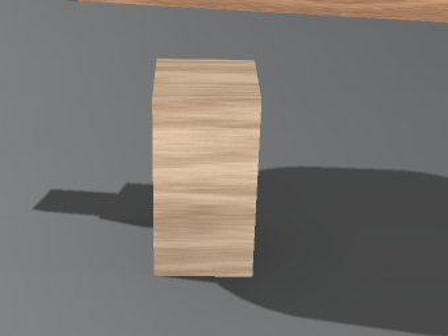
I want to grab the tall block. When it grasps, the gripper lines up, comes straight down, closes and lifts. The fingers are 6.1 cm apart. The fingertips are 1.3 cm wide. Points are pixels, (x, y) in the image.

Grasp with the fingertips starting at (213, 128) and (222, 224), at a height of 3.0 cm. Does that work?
Yes
